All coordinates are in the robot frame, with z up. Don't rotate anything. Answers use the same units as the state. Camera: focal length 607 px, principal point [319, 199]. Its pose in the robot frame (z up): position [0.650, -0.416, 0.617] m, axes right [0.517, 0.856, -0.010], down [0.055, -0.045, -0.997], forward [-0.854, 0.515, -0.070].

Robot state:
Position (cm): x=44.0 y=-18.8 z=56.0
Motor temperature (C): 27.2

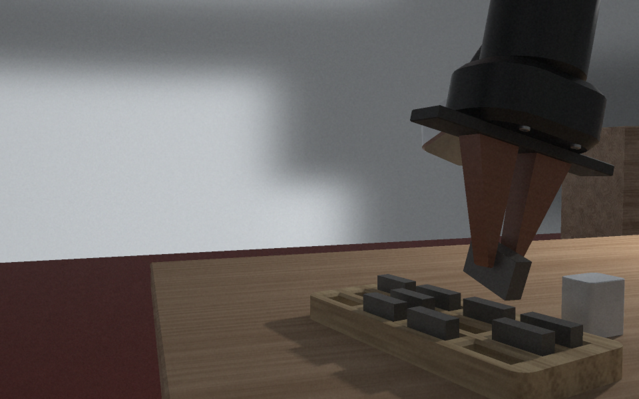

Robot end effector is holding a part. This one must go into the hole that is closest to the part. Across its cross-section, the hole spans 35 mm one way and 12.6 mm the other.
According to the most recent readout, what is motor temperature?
27.2 C
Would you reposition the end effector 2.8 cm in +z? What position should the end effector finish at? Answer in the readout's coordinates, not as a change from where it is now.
x=44.0 y=-18.8 z=58.8
